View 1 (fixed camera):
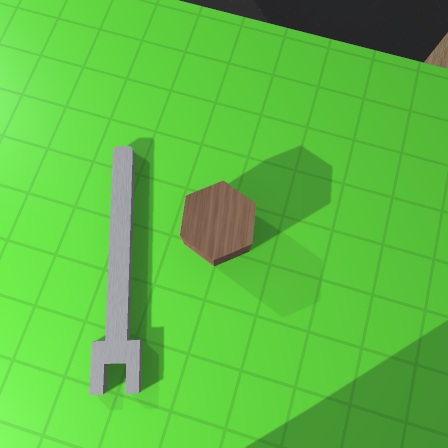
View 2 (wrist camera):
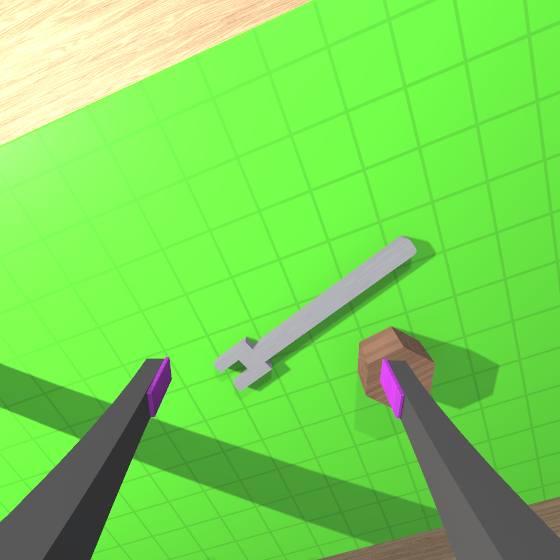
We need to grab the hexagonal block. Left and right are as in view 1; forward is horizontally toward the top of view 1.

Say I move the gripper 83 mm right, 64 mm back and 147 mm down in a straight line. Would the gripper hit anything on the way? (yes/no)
no
